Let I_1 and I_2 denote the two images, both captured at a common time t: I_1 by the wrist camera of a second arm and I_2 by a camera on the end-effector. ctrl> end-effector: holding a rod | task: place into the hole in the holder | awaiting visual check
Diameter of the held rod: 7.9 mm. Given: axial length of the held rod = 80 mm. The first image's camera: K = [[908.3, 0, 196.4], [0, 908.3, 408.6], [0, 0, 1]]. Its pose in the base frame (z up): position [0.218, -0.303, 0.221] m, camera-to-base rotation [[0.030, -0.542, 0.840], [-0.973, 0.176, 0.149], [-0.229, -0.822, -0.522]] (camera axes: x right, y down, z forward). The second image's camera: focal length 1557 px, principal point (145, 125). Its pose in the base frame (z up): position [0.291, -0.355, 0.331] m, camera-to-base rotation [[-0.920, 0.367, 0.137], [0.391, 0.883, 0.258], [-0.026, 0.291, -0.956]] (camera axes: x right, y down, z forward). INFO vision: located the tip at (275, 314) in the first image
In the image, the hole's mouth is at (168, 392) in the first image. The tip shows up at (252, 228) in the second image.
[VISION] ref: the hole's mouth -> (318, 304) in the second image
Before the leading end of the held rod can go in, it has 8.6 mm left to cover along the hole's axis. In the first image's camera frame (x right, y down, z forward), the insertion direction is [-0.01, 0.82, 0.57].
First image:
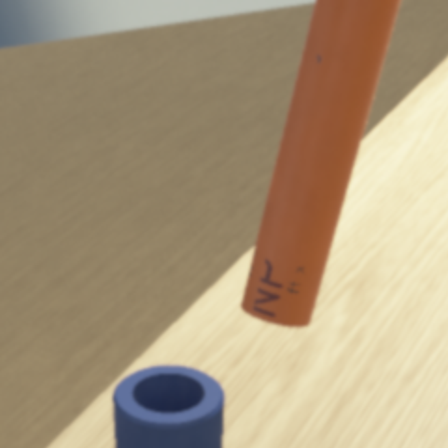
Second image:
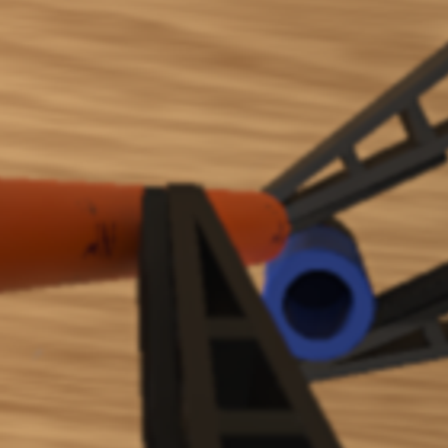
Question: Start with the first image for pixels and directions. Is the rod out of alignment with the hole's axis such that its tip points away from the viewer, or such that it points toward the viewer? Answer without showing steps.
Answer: toward
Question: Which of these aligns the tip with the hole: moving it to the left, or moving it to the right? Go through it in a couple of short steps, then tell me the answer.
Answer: Tip at (275, 314), hole at (168, 392)
Gap along the axis ≈ 8.6 mm
Pushed straight in, it lands at (271, 380)
Its miss has a component of 102.0 px to the right
Scale that way ≈ 8.8 px/mm
Offset = 102.0 / 8.8 = 11.6 mm
Answer: left
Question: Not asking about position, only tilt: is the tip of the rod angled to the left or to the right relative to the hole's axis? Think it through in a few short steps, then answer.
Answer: Tip at (275, 314)
20 mm back along its center line: (324, 128)
If it were straight, that would be at (287, 132)
The difference has a component of 39.6 px to the right
At about 10.13 px/mm, that's 39.6 / 10.13 = 3.9 mm
Its back end leans asin(3.9 / 20) = 11° that way, so its tip points to the left
Answer: left
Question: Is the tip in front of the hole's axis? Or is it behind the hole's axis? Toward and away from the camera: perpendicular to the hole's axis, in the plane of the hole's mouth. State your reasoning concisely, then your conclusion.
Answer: Tip at (275, 314), hole at (168, 392)
Gap along the axis ≈ 8.6 mm
Pushed straight in, it lands at (271, 380)
Its miss has a component of 15.2 px away from the viewer
Scale that way ≈ 4.82 px/mm
Offset = 15.2 / 4.82 = 3.2 mm
Answer: behind
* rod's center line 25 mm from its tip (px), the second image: (178, 230)
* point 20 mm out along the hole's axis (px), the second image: (322, 339)
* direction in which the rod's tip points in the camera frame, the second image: [0.34, 0.05, 0.94]
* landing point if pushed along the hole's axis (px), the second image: (254, 218)
